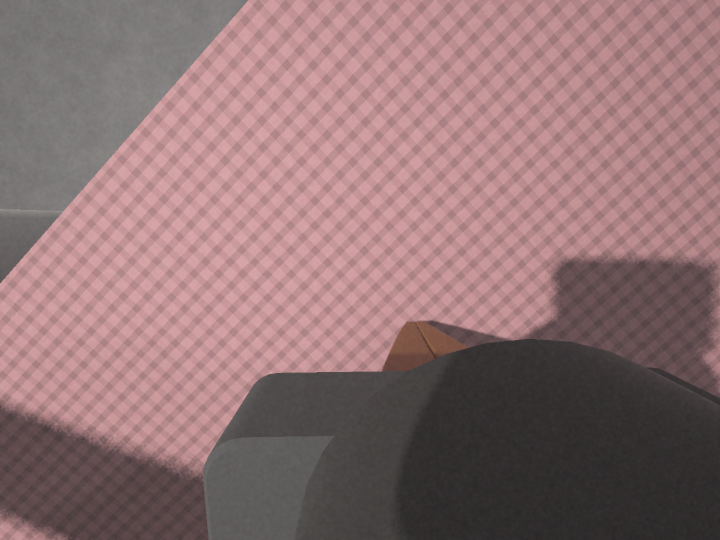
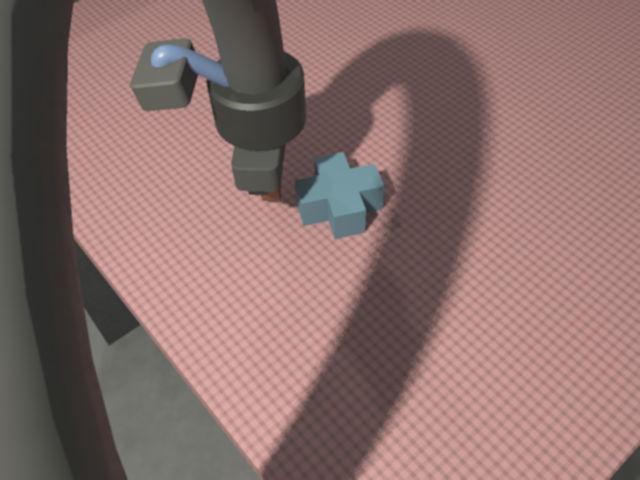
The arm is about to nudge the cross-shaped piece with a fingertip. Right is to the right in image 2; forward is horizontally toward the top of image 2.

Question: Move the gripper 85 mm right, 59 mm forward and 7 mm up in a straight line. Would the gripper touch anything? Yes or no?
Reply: Yes
